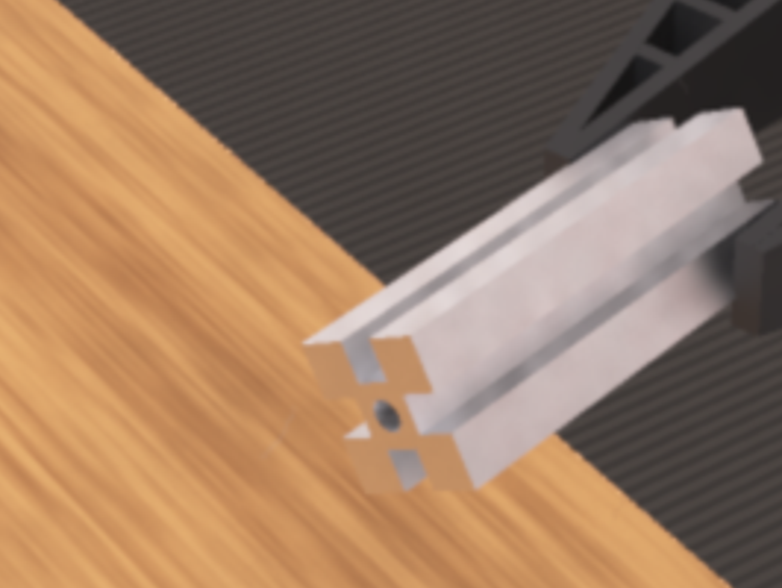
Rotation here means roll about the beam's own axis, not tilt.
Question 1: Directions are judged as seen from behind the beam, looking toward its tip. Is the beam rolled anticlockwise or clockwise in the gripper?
Clockwise

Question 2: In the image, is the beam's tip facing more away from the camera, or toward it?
Toward

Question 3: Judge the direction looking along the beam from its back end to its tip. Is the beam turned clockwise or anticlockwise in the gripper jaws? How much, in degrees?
Clockwise, 30°

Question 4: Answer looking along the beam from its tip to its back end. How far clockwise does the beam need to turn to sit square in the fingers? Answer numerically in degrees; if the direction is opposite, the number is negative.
30
